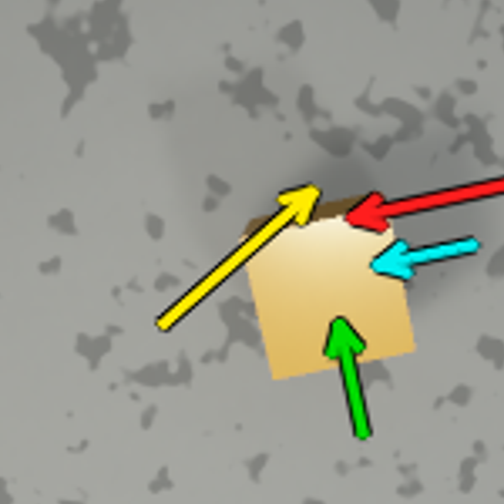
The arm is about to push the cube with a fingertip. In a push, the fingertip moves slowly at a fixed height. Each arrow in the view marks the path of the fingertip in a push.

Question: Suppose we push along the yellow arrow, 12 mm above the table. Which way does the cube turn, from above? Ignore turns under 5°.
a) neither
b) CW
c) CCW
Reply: b
